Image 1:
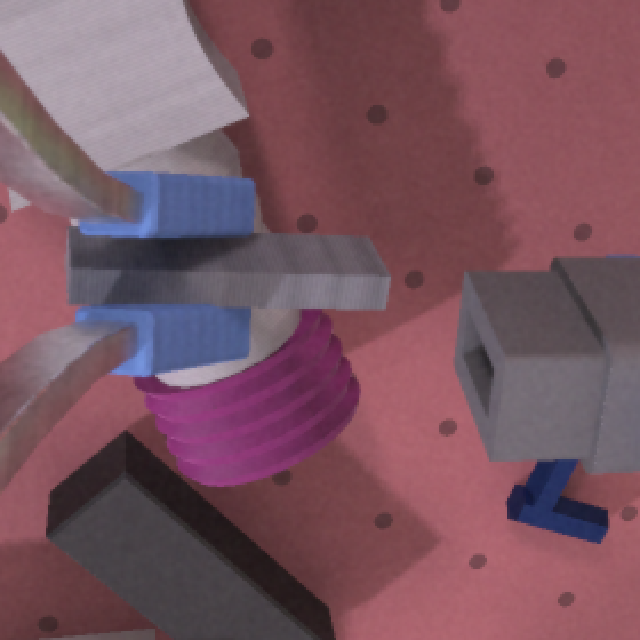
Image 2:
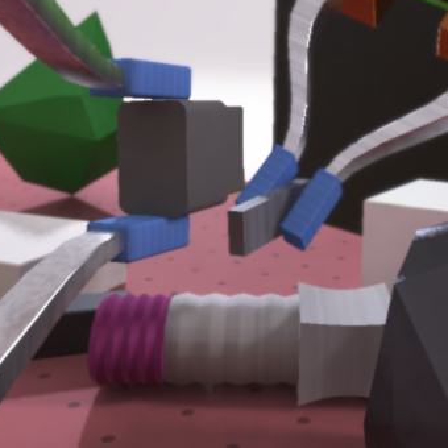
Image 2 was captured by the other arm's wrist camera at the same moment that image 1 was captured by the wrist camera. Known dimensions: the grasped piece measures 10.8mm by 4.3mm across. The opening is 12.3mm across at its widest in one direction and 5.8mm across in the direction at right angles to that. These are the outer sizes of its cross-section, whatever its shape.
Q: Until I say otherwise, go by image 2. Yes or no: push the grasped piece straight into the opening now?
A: No. Tilt the grasped piece's rear end 4° toward the bottom of the picture and 6° further from the camera, pivoting on its tip. Move the grasped piece 19.8 mm toward the top of the picture and 6.0 mm nearer to the camera. Then slide it straight in.

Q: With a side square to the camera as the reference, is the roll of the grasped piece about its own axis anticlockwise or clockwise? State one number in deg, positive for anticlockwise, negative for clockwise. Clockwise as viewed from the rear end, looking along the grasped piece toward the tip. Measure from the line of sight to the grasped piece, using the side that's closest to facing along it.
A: +29

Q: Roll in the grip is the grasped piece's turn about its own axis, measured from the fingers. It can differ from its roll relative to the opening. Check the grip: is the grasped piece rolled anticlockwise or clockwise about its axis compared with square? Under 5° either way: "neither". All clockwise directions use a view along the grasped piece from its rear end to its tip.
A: clockwise
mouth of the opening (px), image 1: (477, 362)
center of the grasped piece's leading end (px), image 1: (376, 272)
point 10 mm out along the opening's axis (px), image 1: (382, 363)
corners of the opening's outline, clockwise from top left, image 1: (468, 309), (494, 369), (487, 419), (462, 355)
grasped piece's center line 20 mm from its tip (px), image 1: (206, 267)
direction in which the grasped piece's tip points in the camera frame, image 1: [0.94, 0.05, 0.33]
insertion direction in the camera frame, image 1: [0.97, 0.02, 0.22]
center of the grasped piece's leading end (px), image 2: (236, 233)
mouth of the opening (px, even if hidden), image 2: (219, 147)
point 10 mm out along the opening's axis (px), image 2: (240, 144)
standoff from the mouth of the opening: 7.6 mm
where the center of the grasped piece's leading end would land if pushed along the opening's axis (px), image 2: (219, 239)
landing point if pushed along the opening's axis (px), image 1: (439, 272)

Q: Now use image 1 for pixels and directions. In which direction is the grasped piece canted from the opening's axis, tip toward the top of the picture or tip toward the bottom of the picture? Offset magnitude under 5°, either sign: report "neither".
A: neither

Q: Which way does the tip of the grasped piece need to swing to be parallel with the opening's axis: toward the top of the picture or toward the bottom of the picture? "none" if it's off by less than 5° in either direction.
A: none
